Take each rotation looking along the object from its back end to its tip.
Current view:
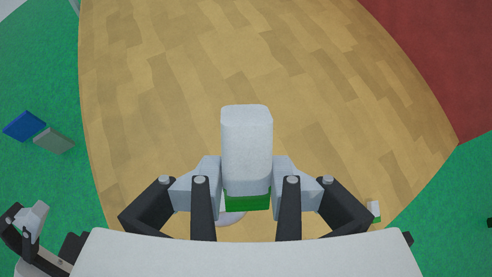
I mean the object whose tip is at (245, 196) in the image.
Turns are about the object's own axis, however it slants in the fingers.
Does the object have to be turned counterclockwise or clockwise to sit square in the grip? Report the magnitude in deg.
clockwise, 5°

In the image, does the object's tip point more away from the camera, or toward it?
away
